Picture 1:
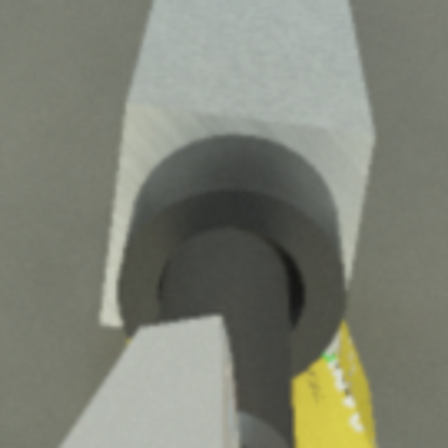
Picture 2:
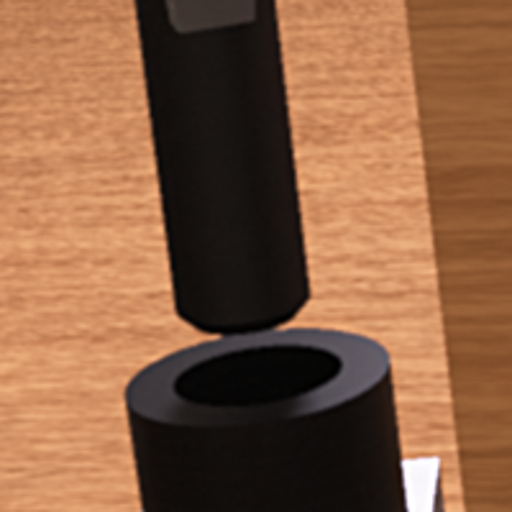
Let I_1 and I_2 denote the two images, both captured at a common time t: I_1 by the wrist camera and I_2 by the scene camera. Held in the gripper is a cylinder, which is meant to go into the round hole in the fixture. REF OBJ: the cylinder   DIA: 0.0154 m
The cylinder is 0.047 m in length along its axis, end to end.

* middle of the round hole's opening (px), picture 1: x=231, y=295
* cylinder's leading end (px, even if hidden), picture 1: x=225, y=279
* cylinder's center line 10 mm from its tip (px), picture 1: x=223, y=315
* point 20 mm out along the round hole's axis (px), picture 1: x=227, y=377
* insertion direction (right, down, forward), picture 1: [-0.02, -0.29, 0.96]
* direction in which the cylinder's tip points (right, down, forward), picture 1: [-0.03, -0.25, 0.97]
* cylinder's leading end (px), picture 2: x=245, y=320
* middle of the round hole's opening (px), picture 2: x=257, y=375
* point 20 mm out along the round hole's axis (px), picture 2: x=234, y=206
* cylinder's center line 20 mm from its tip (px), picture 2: x=224, y=150
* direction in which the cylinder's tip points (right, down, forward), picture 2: [0.08, 0.96, 0.26]
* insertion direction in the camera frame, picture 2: [0.08, 0.95, 0.30]
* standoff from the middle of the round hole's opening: 5 mm
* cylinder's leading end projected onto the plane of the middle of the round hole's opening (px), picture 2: x=251, y=361
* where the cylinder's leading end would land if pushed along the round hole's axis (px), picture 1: x=226, y=261

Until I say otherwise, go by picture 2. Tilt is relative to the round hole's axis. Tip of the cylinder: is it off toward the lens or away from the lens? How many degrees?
Toward the lens, 2°

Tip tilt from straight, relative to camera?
2° toward the camera.

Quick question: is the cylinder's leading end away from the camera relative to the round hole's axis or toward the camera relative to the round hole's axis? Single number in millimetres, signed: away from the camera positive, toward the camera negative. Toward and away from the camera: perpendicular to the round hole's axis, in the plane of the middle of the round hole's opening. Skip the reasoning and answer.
5

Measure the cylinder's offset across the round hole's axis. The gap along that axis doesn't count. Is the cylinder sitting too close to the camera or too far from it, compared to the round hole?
Too far

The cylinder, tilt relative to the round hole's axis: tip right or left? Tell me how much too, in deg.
1° left

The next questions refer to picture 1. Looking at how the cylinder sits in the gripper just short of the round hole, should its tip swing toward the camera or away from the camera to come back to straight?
Its tip should swing 2° toward the camera.

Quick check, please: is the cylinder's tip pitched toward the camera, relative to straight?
No
